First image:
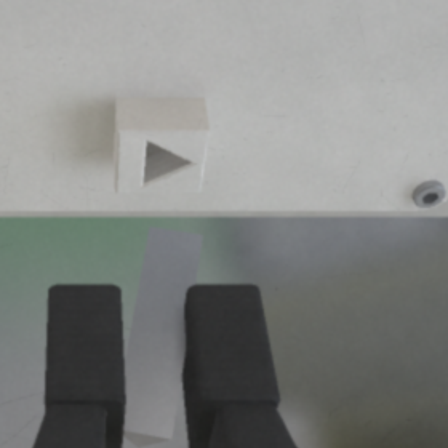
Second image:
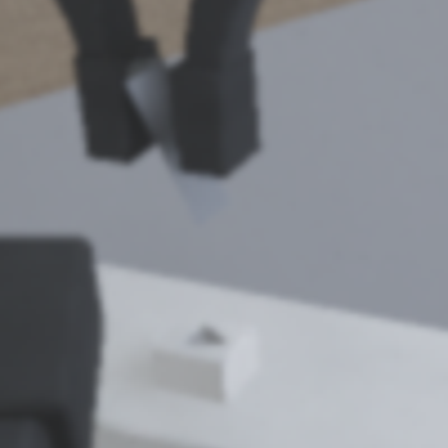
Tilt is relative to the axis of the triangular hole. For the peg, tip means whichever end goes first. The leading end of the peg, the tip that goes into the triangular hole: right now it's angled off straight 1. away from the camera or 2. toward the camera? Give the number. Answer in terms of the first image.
2

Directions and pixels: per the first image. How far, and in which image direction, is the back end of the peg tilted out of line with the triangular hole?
13.2° to the left

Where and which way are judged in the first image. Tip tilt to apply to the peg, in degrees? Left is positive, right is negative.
+13.2°

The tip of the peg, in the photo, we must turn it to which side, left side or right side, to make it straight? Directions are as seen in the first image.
left

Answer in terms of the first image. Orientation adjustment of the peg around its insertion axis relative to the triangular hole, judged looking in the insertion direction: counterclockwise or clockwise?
clockwise

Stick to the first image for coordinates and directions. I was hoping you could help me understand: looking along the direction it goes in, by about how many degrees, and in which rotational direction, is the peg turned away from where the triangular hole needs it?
28.7° counterclockwise

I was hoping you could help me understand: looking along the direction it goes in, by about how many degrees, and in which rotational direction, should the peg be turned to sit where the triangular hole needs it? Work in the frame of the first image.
28.7° clockwise

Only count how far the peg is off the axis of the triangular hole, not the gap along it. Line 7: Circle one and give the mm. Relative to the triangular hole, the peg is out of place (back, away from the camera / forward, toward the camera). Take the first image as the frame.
Forward, toward the camera, 5.3 mm

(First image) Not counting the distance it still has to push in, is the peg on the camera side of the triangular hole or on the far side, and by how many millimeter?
On the camera side, 5.3 mm.

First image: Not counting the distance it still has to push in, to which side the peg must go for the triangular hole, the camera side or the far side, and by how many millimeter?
To the far side, 5.3 mm.

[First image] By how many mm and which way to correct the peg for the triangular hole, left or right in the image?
1.0 mm left

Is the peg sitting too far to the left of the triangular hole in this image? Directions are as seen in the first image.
No

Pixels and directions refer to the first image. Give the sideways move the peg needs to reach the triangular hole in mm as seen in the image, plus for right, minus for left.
-1.0 mm
